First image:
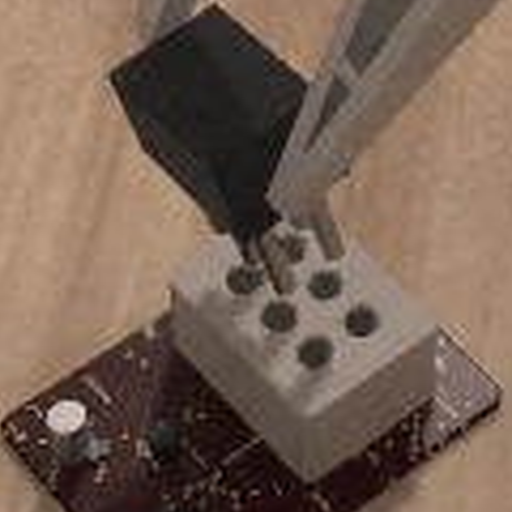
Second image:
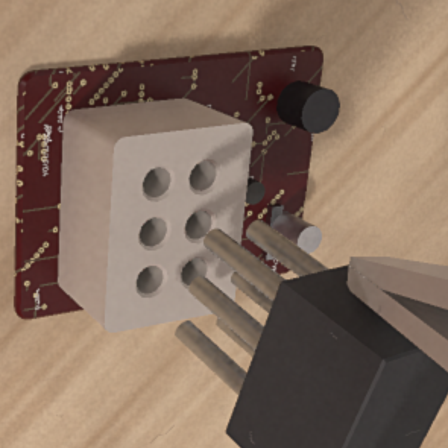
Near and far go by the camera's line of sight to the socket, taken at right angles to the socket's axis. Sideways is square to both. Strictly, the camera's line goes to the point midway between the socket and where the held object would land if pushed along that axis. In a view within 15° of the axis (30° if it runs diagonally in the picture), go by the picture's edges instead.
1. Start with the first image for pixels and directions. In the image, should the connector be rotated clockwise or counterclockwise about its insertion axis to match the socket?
counterclockwise
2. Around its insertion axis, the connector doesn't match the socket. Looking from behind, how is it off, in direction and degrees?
Clockwise by 3.1°
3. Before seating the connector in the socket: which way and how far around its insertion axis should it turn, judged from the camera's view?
counterclockwise 3.1°
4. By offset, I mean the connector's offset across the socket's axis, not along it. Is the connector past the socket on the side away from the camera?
Yes
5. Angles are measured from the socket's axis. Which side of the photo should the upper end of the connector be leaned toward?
The right.
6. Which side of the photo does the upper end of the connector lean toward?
The left.
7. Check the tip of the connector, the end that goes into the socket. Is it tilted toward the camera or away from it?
Toward the camera
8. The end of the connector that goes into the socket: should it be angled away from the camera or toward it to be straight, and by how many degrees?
Away from the camera, 5.2°
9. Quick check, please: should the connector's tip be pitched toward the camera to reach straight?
No
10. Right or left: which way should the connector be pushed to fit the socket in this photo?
It should be pushed to the right.
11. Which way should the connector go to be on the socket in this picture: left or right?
right
